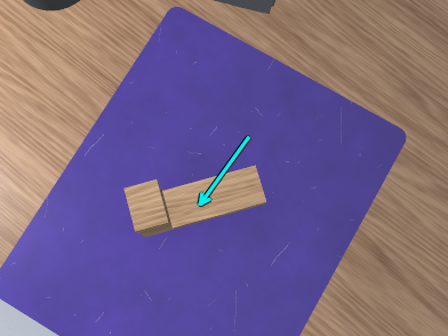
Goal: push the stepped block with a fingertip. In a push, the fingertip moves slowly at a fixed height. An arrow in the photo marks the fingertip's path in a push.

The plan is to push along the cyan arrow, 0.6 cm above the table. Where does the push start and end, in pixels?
From [248, 137] to [200, 204]

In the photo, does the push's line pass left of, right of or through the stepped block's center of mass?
Right of it

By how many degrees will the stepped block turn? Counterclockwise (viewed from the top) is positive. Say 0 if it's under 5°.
-35
